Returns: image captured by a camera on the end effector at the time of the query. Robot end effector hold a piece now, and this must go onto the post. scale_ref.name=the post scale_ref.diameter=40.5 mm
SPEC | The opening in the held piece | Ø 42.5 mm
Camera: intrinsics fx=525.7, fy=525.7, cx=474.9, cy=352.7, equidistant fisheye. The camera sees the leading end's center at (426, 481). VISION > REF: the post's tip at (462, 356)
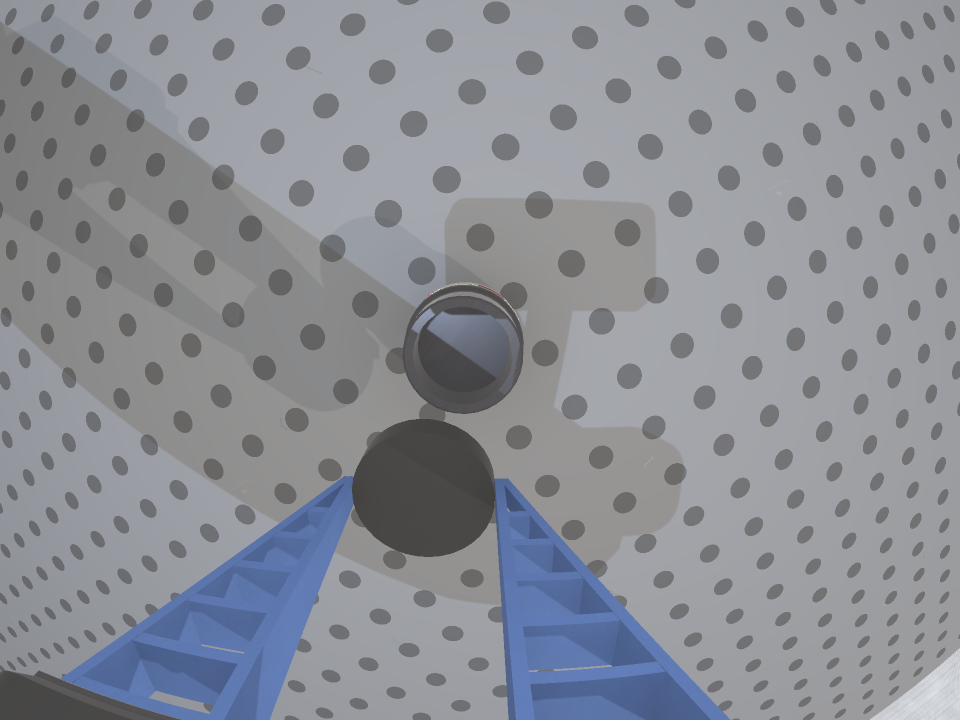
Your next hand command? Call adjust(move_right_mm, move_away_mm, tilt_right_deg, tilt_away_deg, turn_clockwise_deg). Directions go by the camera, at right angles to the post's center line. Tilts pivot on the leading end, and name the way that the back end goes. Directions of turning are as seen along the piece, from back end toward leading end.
adjust(4.7, -43.2, 1, -2, 0)

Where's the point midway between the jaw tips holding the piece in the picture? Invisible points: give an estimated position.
(425, 486)

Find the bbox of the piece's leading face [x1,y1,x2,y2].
[360, 418, 494, 537]

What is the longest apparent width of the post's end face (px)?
116

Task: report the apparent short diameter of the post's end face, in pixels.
113

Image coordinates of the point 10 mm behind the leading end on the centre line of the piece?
(423, 495)

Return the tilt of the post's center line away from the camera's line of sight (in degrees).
11.9

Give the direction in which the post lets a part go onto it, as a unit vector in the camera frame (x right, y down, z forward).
[0.00, -0.20, 0.98]

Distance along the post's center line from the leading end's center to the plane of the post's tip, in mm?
Hard to tell from nearly end-on: about 0 to 11 mm. A look from the side would settle it.

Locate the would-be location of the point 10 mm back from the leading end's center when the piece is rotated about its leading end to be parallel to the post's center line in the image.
(423, 494)
